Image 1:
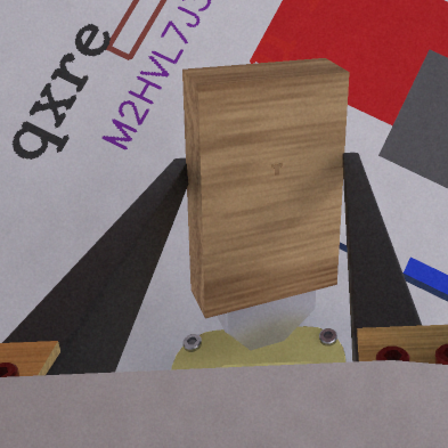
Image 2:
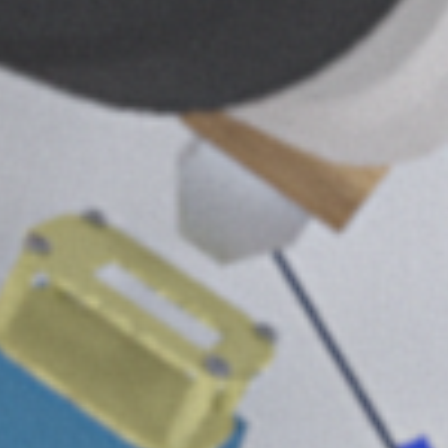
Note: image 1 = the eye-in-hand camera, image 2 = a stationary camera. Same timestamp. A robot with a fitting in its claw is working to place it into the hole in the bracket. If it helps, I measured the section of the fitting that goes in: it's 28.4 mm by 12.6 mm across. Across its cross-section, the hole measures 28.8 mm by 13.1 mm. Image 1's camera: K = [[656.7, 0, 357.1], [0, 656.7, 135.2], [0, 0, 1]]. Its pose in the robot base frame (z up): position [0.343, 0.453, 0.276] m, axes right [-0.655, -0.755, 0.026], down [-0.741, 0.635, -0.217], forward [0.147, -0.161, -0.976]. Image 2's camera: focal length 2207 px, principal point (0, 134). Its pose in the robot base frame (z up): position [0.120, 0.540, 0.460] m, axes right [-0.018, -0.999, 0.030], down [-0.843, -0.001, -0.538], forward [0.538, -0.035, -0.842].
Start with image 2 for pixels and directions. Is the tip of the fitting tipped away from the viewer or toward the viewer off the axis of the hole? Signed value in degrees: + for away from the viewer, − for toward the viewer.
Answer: -15
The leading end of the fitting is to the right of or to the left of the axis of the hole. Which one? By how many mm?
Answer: Right, 1.9 mm
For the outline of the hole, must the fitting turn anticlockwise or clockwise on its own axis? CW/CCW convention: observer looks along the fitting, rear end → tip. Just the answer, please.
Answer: Clockwise
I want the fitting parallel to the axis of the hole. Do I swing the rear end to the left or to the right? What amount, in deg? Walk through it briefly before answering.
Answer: Tip at (198, 248)
20 mm back along its center line: (256, 170)
If it were straight, that would be at (242, 168)
The difference has a component of 13.5 px to the right
At about 4.91 px/mm, that's 13.5 / 4.91 = 2.7 mm
Its rear end leans asin(2.7 / 20) = 8° that way, so its tip points to the left
So: Left, 8°
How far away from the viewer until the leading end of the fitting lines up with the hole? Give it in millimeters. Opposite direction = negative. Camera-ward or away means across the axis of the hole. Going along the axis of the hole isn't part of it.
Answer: -7.3
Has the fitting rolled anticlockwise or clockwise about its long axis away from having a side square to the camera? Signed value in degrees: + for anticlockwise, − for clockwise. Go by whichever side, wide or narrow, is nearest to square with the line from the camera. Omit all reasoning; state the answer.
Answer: 14
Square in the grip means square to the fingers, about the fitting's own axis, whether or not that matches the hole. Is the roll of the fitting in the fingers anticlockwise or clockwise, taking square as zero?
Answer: Anticlockwise
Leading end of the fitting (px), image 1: (264, 340)
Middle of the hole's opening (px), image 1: (266, 383)
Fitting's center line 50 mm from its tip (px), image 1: (266, 196)
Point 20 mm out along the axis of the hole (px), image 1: (259, 345)
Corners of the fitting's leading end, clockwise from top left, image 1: (244, 340), (278, 331), (284, 340), (250, 350)
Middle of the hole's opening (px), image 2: (159, 301)
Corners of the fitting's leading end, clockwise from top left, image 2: (175, 230), (218, 260), (222, 266), (178, 235)
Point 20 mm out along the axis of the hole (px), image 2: (202, 221)
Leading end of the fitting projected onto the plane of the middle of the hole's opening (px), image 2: (173, 293)
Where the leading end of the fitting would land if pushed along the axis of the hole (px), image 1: (268, 362)
